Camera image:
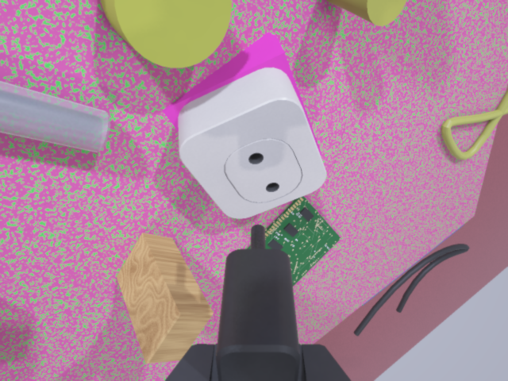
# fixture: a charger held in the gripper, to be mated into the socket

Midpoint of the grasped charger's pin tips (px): [257, 251]
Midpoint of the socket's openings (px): [264, 173]
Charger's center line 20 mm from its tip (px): [258, 302]
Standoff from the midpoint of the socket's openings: 39.4 mm
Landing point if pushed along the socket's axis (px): [241, 168]

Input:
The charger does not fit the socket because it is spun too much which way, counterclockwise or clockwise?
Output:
clockwise

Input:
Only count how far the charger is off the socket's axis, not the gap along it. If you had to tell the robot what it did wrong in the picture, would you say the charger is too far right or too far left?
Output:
I'd say it's too far left.

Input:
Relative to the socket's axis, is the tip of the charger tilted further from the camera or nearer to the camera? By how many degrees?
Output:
14° further

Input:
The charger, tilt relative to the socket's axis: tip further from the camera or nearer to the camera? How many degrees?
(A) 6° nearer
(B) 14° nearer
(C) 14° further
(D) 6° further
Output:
C

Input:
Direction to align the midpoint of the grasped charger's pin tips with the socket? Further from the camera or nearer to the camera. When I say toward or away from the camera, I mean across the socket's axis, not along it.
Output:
Further

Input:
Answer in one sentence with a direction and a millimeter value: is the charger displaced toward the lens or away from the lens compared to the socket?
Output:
It is displaced 6.0 mm toward the lens.

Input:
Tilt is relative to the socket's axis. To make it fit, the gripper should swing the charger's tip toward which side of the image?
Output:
Left
